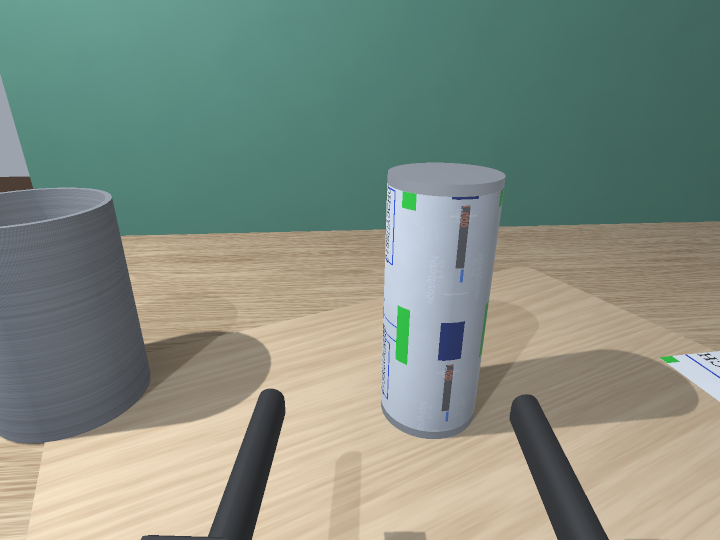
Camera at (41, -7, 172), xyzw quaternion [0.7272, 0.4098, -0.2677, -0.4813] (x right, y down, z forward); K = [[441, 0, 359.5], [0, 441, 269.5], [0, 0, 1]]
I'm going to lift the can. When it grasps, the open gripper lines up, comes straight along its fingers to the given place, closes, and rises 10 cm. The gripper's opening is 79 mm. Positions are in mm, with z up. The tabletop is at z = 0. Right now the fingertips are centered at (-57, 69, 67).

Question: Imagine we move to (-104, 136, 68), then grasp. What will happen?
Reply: It's held firmly, and lifts cleanly.

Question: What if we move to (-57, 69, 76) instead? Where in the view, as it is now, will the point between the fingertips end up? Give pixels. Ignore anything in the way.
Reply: (398, 387)

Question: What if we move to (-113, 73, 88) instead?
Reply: (329, 292)
